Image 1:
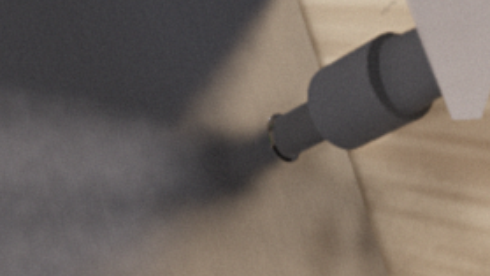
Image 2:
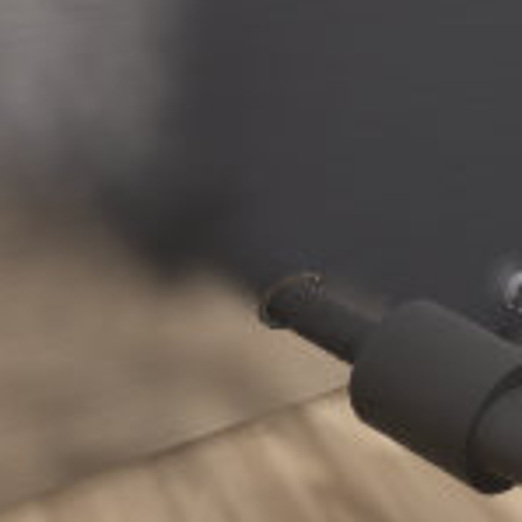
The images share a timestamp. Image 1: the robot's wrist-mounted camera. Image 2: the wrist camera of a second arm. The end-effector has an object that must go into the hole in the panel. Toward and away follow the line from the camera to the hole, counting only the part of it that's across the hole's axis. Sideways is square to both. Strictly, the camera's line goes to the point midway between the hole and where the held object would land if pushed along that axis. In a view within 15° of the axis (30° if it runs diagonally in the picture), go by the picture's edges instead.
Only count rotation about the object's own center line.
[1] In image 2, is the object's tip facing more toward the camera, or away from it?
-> Away
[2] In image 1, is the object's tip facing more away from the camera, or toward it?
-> Away
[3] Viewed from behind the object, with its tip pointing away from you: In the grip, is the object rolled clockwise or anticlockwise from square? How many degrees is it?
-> Anticlockwise, 16°
